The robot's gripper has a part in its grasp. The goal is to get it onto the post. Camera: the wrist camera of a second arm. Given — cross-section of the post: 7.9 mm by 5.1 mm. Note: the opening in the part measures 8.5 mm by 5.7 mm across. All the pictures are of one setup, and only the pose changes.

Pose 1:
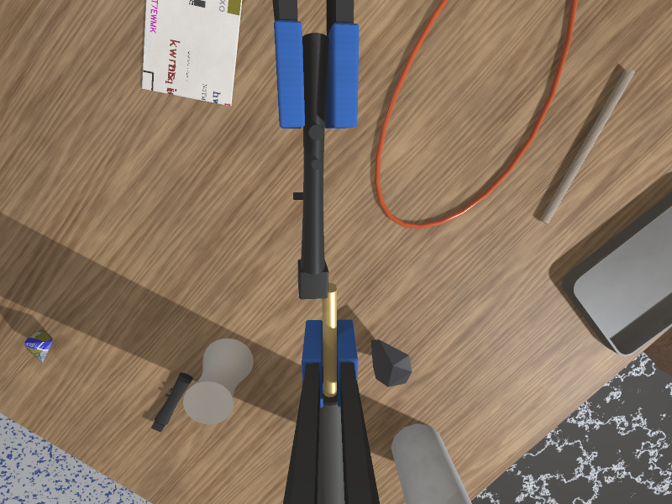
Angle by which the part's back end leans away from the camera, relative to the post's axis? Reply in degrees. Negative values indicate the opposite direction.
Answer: 1
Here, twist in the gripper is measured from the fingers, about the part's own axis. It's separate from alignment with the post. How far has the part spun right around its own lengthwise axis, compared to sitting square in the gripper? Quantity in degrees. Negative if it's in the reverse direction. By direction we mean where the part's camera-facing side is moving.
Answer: 0
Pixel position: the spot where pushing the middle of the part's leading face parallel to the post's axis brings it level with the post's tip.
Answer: [312, 292]

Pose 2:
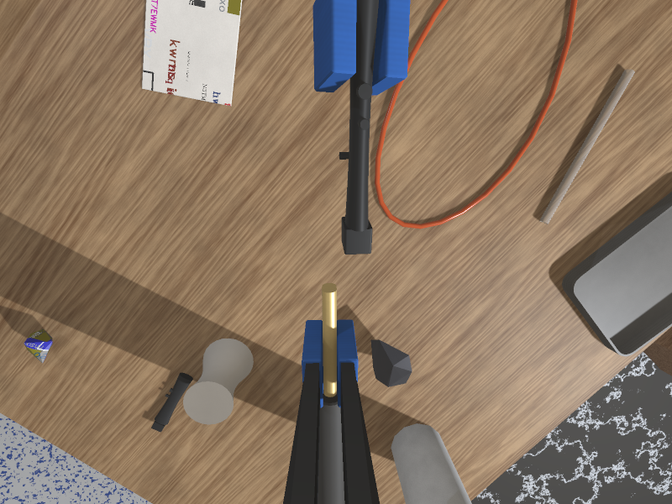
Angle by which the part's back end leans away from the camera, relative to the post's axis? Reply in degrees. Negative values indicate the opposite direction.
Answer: -7
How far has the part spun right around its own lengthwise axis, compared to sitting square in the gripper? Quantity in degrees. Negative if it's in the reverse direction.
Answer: -11
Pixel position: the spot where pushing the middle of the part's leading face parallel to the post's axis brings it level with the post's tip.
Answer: [355, 278]

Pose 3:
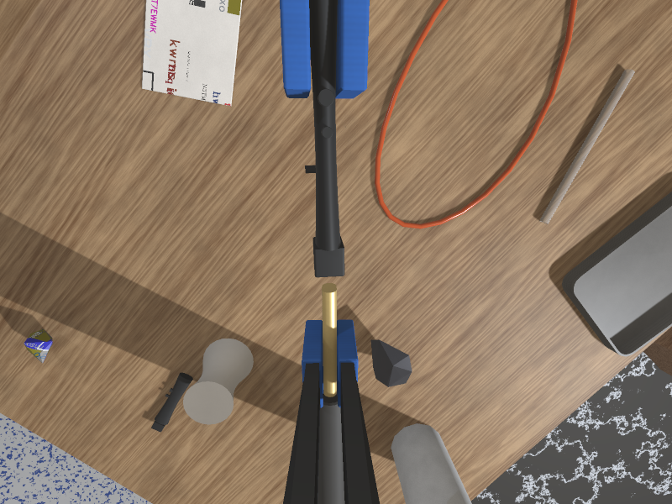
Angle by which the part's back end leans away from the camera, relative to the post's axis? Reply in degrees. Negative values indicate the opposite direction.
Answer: -1
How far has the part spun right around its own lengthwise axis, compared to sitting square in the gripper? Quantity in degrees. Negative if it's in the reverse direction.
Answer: -1
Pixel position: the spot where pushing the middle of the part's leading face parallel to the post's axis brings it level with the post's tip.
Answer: [328, 293]

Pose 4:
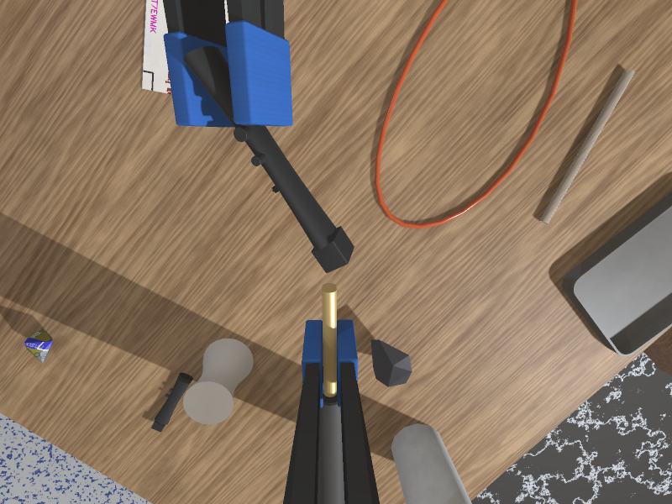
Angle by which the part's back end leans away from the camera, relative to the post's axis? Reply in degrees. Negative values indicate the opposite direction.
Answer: -2
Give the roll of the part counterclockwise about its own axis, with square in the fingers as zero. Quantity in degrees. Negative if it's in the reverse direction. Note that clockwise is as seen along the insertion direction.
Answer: 12
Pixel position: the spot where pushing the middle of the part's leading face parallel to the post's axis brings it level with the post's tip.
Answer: [340, 283]

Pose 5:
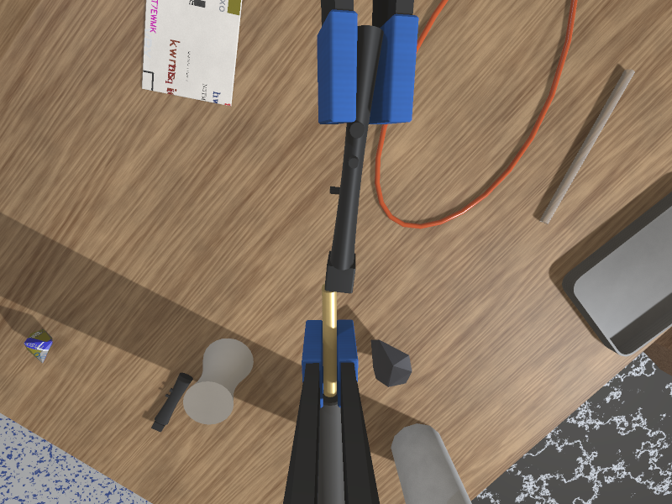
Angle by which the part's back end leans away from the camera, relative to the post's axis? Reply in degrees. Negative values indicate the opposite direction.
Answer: -5
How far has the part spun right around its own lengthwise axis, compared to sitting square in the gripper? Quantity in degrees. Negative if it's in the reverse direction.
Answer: -14
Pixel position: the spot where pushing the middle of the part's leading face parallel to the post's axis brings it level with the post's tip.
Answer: [339, 288]
